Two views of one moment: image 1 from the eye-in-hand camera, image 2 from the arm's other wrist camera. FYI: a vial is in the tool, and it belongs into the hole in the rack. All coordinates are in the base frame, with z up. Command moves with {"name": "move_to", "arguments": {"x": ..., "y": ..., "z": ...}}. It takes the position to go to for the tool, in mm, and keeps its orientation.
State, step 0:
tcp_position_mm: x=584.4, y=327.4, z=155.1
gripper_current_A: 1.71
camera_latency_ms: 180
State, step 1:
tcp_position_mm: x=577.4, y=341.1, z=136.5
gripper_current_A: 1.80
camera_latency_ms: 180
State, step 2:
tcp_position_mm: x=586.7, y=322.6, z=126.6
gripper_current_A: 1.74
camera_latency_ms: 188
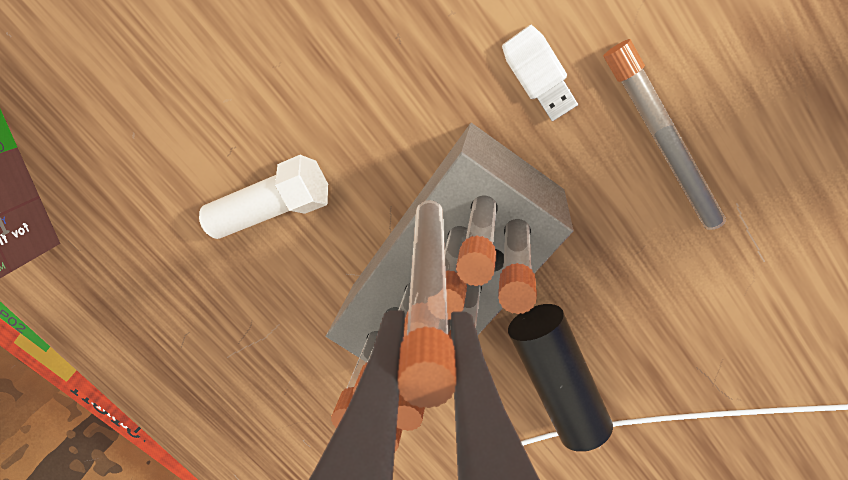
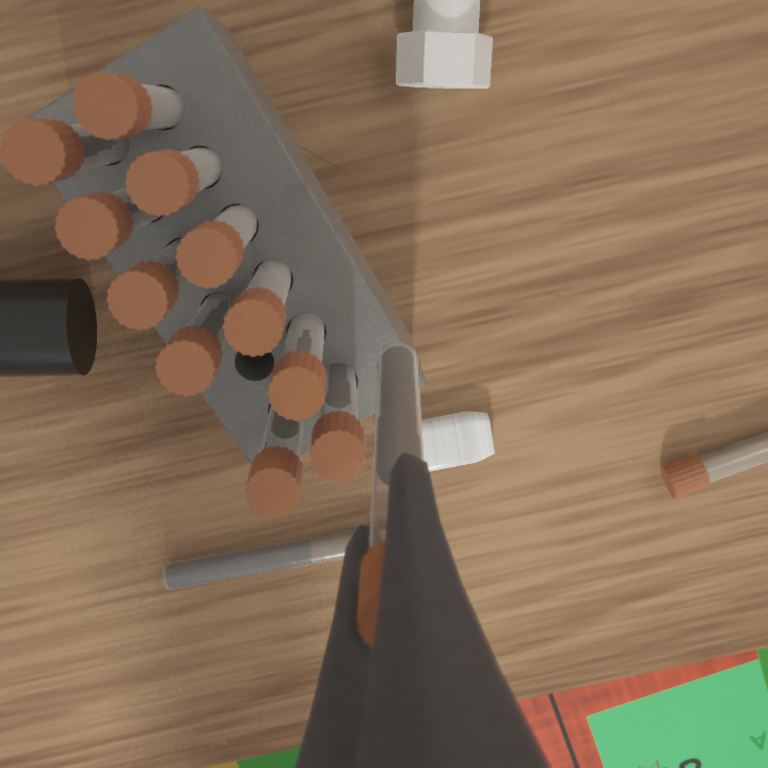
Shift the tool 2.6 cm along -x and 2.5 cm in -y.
{"name": "move_to", "arguments": {"x": 560.7, "y": 297.6, "z": 126.6}}
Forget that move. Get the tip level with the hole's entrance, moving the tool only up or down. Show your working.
Now at x=586.7, y=322.6, z=126.6
Move by x=0.0, y=0.0, z=-22.4
x: 586.7 + 0.0 = 586.7
y: 322.6 + 0.0 = 322.6
z: 126.6 - 22.4 = 104.2
=> {"name": "move_to", "arguments": {"x": 586.7, "y": 322.6, "z": 104.2}}
